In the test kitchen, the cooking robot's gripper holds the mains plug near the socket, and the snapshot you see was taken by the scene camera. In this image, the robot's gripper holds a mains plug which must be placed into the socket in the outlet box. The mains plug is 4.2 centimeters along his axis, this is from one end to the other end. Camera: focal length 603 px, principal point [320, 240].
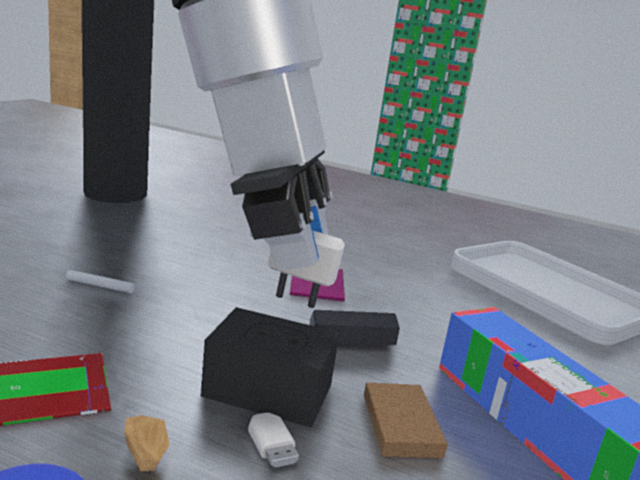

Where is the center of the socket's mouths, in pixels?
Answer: [276, 337]

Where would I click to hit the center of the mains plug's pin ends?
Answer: [295, 301]

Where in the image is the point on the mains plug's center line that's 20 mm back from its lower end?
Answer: [302, 270]

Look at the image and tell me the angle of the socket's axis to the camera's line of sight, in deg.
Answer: 60°

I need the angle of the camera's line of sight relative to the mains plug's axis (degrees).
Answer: 62°

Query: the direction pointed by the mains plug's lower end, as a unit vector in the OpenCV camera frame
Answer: [-0.21, 0.91, 0.36]

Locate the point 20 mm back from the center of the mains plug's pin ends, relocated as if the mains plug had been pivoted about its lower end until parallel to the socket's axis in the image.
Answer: [299, 269]

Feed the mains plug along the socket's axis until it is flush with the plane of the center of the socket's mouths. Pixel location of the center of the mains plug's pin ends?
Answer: [291, 332]

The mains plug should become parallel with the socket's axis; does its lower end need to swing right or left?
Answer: Right

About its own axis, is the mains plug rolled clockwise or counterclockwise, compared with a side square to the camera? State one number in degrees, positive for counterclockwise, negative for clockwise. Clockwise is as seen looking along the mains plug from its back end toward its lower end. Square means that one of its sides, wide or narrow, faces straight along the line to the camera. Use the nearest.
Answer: -11

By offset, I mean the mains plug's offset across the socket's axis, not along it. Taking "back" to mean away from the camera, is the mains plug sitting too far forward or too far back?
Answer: too far back

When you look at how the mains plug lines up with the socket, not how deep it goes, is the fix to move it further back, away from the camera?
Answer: No

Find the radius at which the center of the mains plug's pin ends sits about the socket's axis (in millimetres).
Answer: 11 mm
